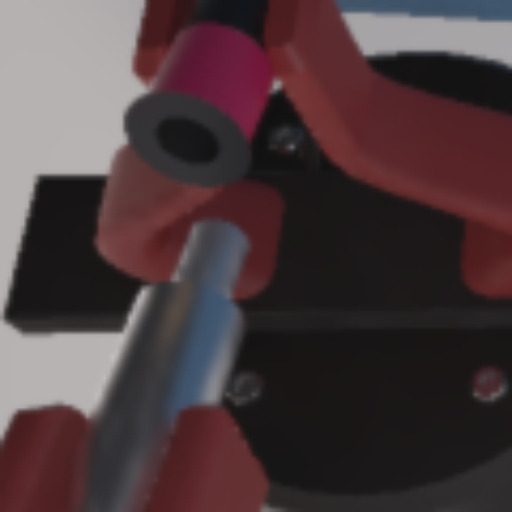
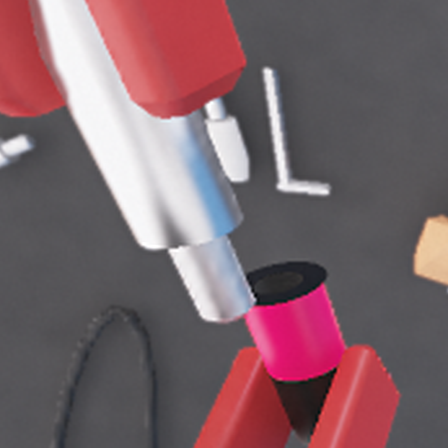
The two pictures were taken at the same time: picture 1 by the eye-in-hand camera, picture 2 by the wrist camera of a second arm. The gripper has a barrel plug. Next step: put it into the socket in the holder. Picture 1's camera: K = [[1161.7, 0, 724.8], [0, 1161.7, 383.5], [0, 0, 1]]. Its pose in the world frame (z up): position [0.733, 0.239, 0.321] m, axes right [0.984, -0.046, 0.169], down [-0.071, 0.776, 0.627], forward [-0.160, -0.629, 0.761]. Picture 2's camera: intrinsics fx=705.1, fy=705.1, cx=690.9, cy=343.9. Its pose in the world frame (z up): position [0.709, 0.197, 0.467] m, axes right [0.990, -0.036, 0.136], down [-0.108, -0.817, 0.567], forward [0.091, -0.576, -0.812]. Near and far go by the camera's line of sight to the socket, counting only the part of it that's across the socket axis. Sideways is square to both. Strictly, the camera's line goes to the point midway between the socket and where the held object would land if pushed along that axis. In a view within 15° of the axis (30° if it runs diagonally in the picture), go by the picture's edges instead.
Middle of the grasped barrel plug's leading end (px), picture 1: (223, 233)
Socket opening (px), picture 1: (188, 140)
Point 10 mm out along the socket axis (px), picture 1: (154, 211)
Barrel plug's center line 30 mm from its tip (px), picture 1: (129, 483)
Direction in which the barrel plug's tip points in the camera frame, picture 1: [0.00, -0.79, 0.61]
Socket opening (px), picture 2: (278, 283)
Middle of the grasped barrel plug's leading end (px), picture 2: (230, 312)
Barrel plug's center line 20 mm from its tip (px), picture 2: (152, 143)
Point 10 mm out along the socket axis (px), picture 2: (250, 210)
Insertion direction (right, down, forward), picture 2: [0.00, 0.82, 0.57]
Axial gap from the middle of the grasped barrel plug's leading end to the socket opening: 2.0 mm
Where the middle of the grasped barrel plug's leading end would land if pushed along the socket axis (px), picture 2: (237, 327)
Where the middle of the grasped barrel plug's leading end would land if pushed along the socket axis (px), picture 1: (228, 220)
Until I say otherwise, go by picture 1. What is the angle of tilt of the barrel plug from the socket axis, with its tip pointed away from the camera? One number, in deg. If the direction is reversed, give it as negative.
-1
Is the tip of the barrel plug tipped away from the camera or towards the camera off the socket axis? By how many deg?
Towards, 1 degree
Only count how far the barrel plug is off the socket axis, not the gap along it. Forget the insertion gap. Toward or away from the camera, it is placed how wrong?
Too far away from the camera
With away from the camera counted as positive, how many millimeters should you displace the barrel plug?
-8.1 mm
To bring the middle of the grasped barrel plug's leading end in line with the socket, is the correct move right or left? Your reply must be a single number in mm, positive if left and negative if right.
6.1
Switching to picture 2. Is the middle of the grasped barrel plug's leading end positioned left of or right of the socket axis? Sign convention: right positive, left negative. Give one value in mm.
-5.8
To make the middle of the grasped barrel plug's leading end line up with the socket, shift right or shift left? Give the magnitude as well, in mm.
Right, 5.8 mm
